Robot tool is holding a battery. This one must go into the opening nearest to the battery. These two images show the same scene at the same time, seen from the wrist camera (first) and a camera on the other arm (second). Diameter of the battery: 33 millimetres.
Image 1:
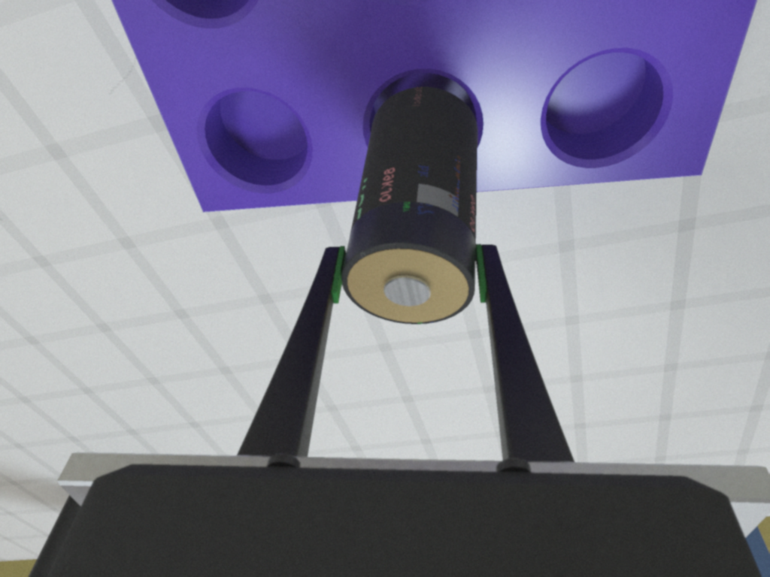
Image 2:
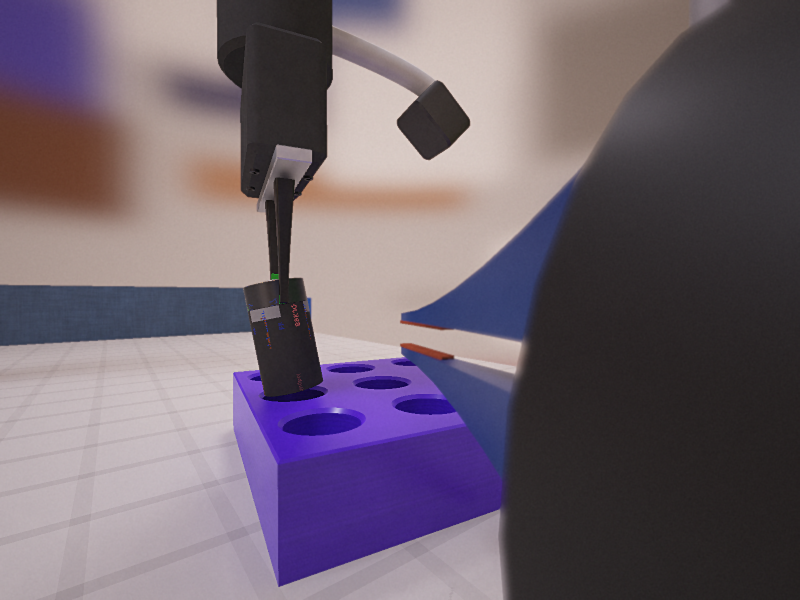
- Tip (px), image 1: (424, 133)
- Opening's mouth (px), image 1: (422, 129)
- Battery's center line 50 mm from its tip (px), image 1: (411, 254)
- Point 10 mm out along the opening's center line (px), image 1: (422, 144)
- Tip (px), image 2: (294, 387)
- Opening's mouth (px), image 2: (294, 392)
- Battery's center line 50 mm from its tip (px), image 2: (277, 301)
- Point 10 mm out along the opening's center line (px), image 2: (294, 375)
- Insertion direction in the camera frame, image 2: [0.00, 1.00, 0.01]
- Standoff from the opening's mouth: 0.3 cm
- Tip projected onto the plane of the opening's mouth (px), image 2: (294, 392)
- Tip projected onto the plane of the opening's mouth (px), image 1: (424, 128)

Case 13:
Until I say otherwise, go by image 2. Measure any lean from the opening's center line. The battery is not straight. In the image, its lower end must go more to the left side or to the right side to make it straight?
left

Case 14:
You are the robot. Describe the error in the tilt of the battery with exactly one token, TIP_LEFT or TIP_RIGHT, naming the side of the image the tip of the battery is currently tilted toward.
TIP_RIGHT

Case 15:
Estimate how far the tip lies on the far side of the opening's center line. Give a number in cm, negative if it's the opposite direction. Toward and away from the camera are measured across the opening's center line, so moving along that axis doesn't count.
-0.1

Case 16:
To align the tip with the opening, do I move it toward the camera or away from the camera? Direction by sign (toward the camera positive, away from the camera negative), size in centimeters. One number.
-0.1

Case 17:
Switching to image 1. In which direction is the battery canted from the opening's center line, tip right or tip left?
Right

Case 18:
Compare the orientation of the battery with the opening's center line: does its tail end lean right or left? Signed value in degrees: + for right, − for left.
-4
